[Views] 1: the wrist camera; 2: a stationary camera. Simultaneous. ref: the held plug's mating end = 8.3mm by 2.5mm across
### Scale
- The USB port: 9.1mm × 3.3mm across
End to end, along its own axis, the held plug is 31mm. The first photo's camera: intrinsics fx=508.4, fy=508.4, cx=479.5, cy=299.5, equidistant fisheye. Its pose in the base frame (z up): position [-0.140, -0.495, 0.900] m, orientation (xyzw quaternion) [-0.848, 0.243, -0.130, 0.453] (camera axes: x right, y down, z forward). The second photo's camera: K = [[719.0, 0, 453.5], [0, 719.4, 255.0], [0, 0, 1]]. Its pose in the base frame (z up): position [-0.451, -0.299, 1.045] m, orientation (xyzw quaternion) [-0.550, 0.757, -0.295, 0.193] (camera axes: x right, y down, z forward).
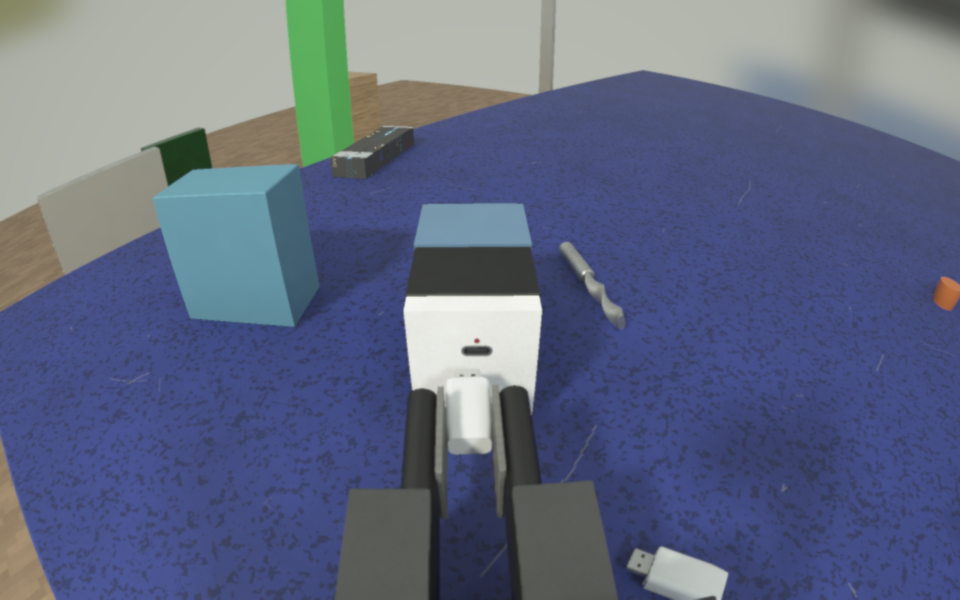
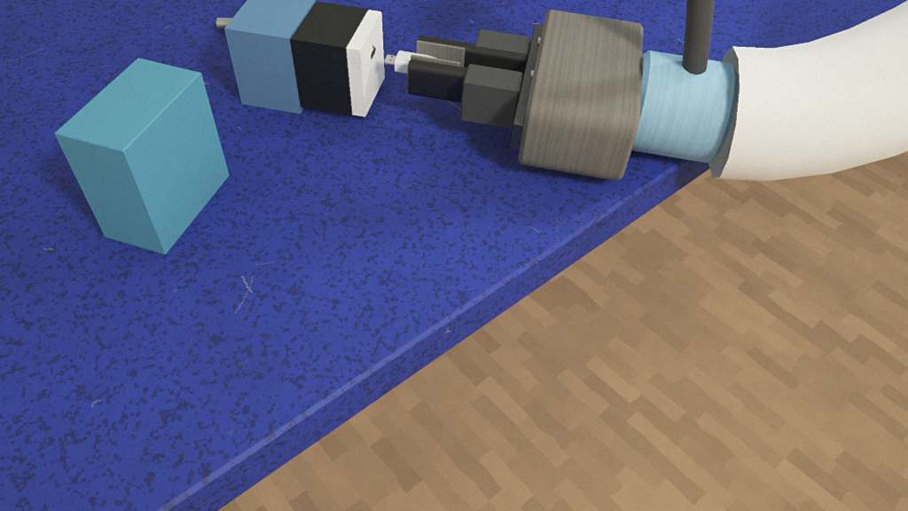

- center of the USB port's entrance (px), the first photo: (476, 350)
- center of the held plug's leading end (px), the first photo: (467, 370)
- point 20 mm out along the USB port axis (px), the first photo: (477, 392)
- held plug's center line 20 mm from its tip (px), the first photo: (468, 417)
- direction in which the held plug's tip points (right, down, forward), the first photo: [-0.04, -0.58, 0.82]
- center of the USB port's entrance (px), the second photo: (373, 52)
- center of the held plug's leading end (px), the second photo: (385, 59)
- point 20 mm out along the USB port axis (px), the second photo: (404, 57)
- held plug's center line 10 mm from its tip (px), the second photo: (401, 61)
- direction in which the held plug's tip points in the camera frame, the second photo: [-0.98, -0.18, 0.08]
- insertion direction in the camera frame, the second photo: [-0.98, -0.18, 0.12]
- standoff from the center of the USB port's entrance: 9 mm
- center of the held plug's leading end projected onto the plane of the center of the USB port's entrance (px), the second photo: (371, 57)
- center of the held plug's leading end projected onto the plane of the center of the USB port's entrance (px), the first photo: (467, 353)
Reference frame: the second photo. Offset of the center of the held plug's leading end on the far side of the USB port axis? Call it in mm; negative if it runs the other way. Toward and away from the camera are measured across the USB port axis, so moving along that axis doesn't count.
-2
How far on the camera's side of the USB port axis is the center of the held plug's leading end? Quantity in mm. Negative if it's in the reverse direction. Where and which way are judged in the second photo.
2
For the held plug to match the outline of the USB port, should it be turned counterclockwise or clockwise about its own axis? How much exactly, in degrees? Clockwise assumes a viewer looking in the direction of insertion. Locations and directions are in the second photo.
0 degrees
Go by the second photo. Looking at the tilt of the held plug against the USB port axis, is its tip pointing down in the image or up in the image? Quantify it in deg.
0 degrees
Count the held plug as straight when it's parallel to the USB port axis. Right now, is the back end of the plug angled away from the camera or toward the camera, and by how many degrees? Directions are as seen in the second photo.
Away from the camera, 2 degrees
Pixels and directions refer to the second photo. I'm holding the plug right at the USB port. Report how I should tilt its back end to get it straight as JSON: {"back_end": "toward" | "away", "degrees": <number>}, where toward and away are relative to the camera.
{"back_end": "toward", "degrees": 2}
